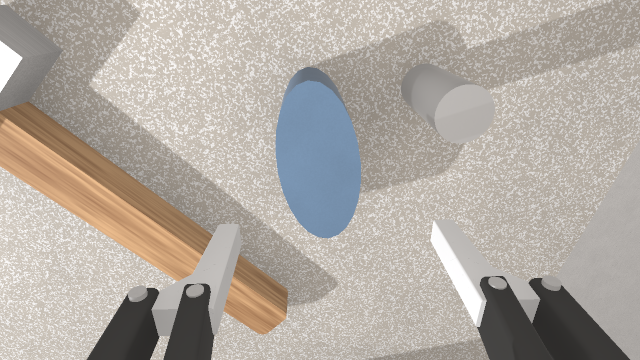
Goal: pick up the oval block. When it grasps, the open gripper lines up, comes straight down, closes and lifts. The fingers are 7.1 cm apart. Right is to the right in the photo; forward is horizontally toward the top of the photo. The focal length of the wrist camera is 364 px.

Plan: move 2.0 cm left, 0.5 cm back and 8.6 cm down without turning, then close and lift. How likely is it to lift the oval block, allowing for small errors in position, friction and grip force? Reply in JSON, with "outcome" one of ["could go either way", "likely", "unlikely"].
{"outcome": "could go either way"}

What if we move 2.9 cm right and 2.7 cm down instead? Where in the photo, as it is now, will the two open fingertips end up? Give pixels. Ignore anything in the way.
[316, 198] and [476, 195]

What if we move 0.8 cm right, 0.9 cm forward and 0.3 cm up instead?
[260, 218] and [460, 214]

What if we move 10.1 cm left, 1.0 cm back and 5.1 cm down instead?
[53, 197] and [198, 194]

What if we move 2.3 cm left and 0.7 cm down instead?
[181, 226] and [366, 222]
